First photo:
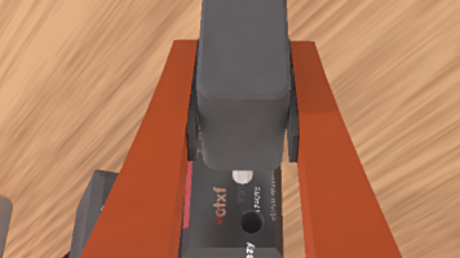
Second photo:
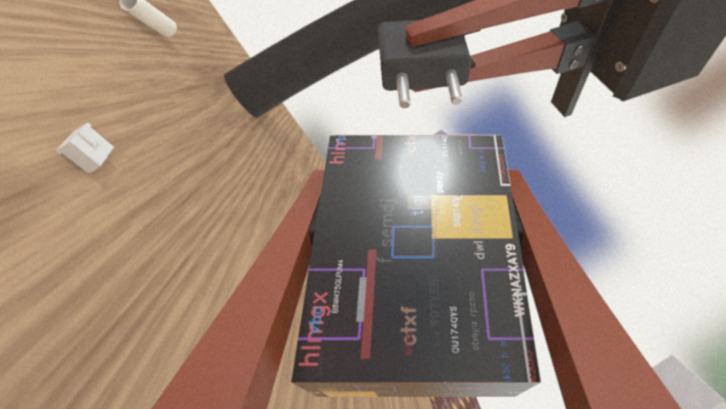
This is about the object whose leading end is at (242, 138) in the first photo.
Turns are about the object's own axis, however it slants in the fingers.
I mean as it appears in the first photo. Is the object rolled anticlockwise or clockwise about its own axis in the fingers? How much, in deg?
0 degrees
